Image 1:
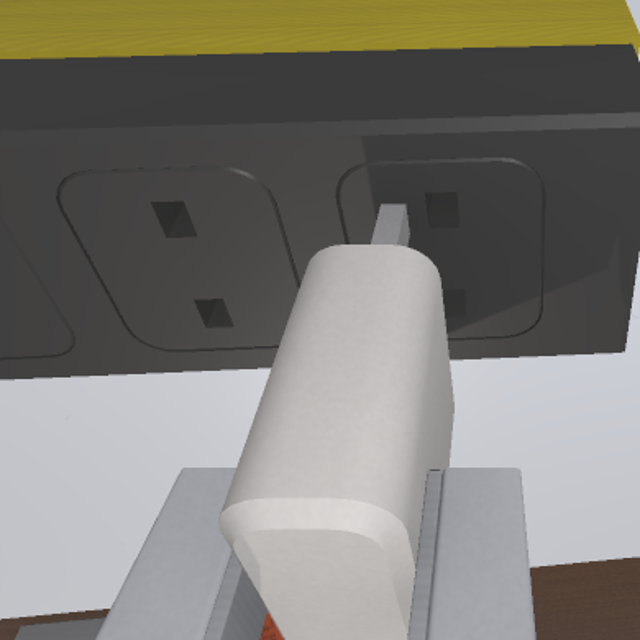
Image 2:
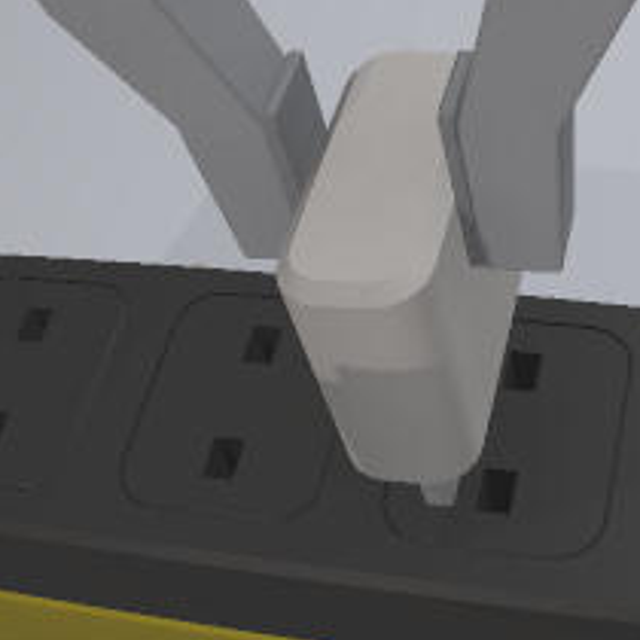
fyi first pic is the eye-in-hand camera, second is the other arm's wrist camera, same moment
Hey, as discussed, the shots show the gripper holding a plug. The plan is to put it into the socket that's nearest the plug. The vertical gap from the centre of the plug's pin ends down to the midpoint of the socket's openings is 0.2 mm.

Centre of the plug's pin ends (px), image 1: (403, 266)
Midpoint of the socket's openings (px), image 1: (447, 260)
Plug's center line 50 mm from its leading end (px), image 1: (349, 544)
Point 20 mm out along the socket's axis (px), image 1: (444, 346)
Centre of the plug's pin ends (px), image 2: (459, 427)
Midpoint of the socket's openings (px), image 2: (510, 429)
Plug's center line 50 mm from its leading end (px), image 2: (395, 202)
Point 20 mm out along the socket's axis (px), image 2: (499, 351)
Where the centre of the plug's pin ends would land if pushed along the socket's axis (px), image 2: (459, 428)
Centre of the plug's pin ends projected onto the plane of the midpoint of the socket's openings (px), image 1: (403, 265)
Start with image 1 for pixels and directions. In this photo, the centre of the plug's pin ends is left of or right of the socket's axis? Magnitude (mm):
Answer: Left, 7.5 mm
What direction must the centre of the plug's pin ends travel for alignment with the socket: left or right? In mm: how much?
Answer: Right, 7.5 mm
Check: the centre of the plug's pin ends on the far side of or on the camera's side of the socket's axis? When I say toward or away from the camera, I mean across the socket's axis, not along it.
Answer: Far side
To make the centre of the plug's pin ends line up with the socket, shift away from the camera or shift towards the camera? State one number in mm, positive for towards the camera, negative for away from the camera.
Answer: +2.0
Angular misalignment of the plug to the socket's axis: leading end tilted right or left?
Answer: Right
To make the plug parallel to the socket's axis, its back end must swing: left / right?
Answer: Right
